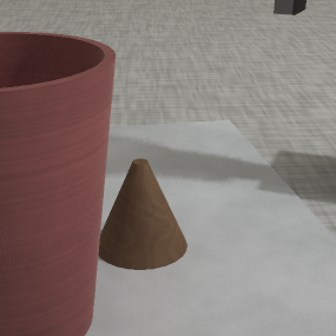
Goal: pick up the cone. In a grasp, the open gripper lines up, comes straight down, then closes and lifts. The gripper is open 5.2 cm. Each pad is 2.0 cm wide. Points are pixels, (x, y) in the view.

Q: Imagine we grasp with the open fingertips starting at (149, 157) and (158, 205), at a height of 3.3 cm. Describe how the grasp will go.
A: It's held firmly, and lifts cleanly.
